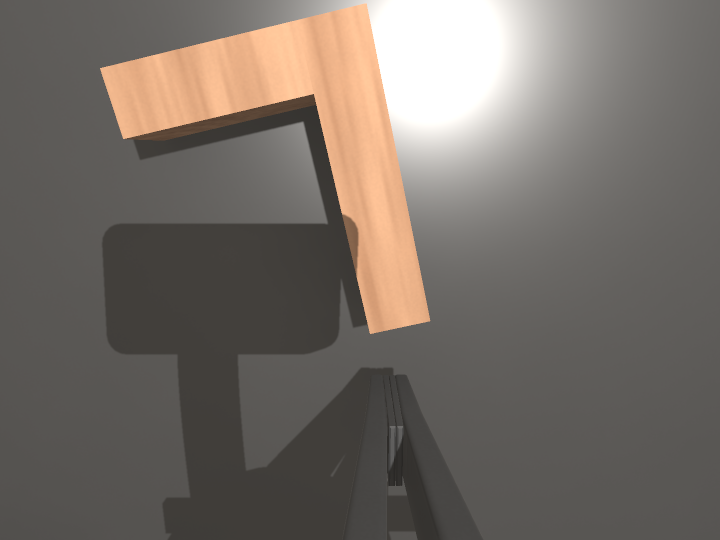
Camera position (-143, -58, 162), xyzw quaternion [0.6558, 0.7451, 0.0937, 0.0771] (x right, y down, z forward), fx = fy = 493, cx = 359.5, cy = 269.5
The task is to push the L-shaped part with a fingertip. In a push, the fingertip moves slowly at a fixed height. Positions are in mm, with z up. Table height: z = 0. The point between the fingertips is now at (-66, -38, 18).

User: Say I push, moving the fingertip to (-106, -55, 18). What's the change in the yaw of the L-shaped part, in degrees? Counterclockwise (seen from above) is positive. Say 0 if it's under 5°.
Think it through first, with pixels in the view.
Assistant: The push goes from (388, 400) to (350, 272).
In the view, it goes mostly up.
The center of mass is at (314, 145).
The push's line passes through the center of mass.
Pushing up, through the center of mass, slides it with almost no turn.
Answer: 0

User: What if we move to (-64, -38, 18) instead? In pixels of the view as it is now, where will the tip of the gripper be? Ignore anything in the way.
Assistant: (387, 405)
